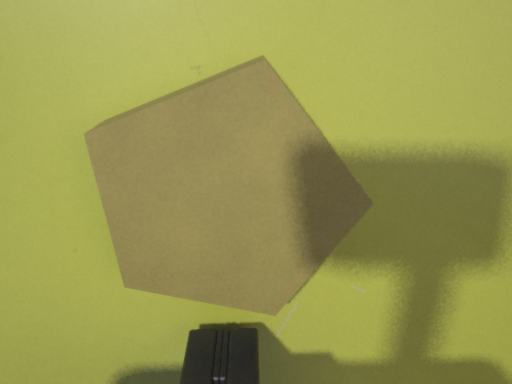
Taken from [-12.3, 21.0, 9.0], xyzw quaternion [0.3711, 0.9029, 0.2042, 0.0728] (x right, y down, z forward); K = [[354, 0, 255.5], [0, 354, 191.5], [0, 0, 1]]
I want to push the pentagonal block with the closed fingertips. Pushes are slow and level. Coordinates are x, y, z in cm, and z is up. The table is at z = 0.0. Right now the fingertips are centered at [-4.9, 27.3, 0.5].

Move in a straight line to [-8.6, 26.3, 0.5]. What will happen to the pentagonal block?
It slides, and turns counterclockwise by about 25° (seen from above).

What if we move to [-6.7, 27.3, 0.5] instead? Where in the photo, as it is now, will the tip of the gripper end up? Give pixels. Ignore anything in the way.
[263, 318]

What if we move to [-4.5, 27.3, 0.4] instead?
[217, 349]

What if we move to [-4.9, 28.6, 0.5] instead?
[251, 365]
